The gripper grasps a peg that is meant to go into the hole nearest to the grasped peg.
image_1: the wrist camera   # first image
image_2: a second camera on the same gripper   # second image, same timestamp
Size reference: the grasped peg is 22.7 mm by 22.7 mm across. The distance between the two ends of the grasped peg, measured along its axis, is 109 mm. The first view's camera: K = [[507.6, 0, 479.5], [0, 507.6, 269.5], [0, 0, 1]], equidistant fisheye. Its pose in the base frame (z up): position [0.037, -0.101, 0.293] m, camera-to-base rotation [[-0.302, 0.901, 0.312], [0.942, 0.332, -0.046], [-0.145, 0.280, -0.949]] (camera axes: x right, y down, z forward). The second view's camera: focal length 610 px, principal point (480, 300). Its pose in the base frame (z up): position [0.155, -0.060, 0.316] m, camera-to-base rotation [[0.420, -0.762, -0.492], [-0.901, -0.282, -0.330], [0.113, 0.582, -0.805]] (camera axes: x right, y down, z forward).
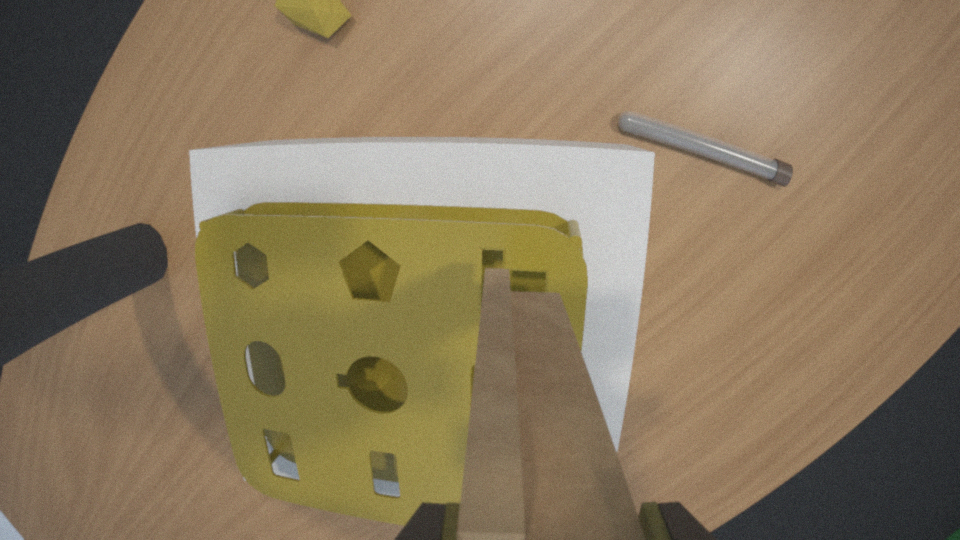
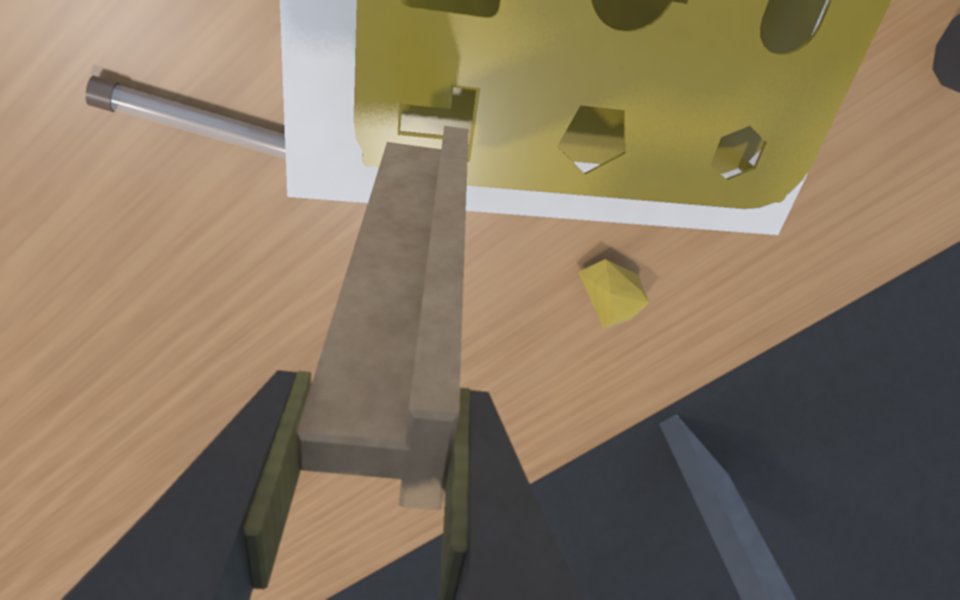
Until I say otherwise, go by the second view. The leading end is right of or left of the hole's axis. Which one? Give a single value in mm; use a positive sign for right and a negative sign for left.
-5
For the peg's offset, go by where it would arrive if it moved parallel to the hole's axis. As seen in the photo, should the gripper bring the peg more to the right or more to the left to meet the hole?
It should bring it more to the right.
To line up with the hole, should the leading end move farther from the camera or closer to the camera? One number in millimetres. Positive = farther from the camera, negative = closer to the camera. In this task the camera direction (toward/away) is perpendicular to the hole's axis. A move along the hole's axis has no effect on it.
-1
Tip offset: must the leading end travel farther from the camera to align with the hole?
No
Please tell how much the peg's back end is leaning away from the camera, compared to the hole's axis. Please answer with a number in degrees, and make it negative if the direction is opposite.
0
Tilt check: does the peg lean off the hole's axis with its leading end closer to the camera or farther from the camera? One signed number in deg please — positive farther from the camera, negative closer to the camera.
0
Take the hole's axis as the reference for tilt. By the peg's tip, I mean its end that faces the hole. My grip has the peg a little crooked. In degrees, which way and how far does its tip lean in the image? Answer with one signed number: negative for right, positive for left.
-6°
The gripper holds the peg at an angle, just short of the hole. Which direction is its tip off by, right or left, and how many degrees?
Right, 6 degrees
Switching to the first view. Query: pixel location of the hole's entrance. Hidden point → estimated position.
(513, 283)
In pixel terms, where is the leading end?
(521, 304)
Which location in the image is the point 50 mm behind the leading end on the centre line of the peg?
(530, 378)
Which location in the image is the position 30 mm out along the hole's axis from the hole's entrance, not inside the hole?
(504, 313)
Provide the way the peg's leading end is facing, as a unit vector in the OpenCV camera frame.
[0.04, -0.26, 0.97]
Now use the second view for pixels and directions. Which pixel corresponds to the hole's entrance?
(437, 122)
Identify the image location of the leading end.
(425, 159)
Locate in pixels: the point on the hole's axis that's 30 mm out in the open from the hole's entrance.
(442, 158)
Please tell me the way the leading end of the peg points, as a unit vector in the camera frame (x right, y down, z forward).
[0.00, -0.60, 0.80]
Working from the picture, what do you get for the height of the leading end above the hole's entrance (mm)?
27 mm
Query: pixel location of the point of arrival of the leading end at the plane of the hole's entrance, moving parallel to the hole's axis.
(421, 127)
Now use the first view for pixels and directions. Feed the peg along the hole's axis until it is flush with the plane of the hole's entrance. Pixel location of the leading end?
(526, 278)
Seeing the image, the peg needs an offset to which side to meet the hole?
The left
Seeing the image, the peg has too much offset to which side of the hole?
The right
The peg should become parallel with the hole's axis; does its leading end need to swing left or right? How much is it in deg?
Right, 6 deg
